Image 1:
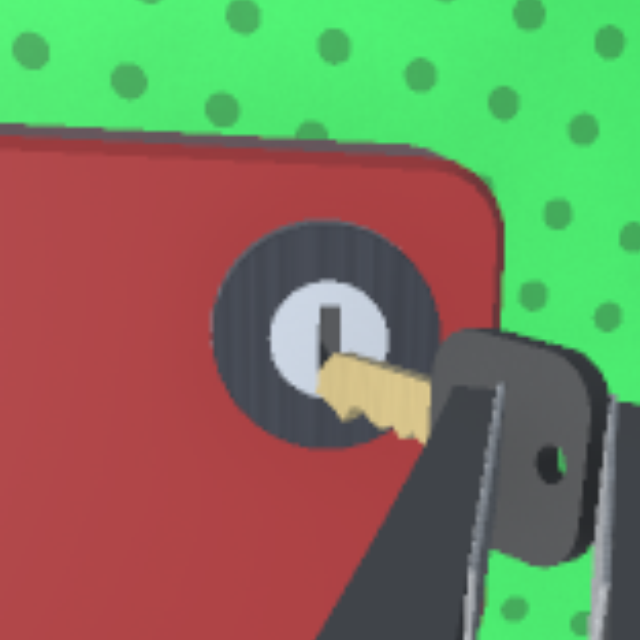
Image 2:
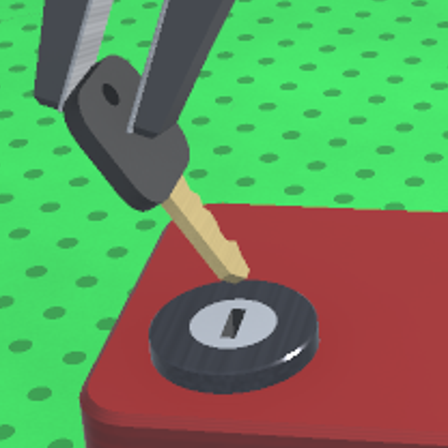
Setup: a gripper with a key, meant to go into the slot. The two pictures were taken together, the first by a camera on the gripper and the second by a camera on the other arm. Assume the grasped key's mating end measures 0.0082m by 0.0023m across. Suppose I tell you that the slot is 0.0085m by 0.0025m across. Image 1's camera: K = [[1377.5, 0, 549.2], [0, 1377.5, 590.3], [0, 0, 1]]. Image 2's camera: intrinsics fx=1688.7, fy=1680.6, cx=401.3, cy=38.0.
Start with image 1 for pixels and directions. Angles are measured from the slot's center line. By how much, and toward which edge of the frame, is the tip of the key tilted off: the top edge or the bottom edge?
3° toward the top edge
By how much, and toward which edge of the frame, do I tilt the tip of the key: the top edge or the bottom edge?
3° toward the bottom edge
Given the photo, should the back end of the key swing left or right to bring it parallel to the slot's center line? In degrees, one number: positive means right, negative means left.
-33
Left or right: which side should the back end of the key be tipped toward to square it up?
Left
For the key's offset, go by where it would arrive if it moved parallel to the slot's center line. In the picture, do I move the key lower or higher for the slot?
Move it higher in the picture.
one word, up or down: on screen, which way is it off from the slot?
down
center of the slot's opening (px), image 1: (329, 340)
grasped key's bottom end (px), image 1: (324, 381)
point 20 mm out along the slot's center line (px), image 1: (349, 378)
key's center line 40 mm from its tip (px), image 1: (580, 469)
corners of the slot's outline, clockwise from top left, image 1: (319, 305), (340, 305), (339, 375), (318, 374)
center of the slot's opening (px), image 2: (233, 323)
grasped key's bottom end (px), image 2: (242, 277)
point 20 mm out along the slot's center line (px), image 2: (224, 217)
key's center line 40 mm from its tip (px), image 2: (93, 86)
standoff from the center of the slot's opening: 6.8 mm
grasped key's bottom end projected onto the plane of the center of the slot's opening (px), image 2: (245, 312)
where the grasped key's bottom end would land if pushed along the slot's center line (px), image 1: (318, 368)
